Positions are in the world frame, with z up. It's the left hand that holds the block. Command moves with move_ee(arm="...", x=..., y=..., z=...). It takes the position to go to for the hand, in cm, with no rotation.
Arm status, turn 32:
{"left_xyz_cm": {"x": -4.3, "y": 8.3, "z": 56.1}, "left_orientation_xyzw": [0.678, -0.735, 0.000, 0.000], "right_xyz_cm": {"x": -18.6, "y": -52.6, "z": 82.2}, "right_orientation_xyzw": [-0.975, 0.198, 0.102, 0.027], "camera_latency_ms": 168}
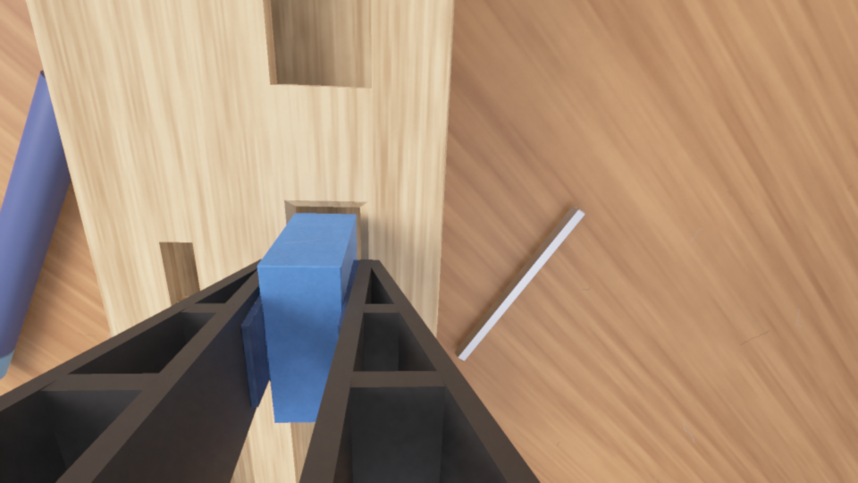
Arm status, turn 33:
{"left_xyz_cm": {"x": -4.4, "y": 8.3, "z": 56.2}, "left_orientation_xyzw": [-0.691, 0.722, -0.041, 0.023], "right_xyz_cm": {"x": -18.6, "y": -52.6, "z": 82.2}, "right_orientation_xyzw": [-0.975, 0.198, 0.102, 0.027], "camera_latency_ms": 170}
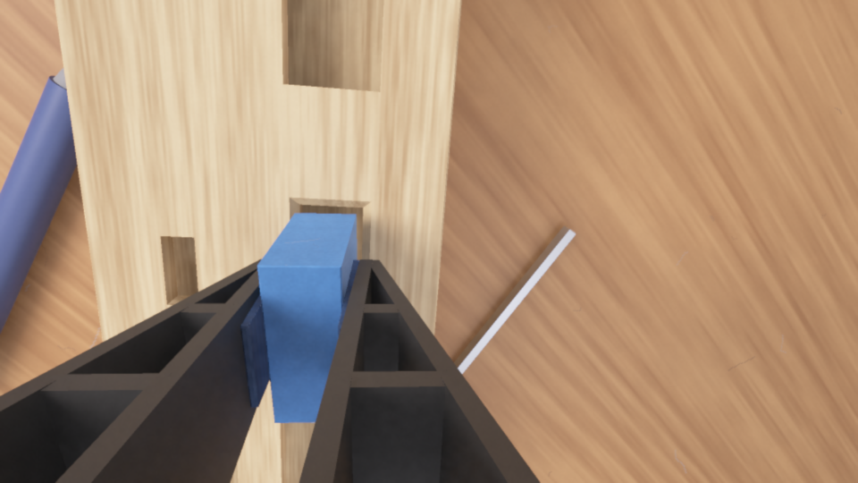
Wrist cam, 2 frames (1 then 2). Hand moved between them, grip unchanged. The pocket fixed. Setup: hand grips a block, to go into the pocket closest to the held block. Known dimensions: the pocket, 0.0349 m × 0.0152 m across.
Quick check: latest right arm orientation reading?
[-0.975, 0.198, 0.102, 0.027]

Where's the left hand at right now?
{"x": -4.4, "y": 8.3, "z": 56.2}

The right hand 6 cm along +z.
move_ee(arm="right", x=-18.6, y=-52.6, z=88.2)
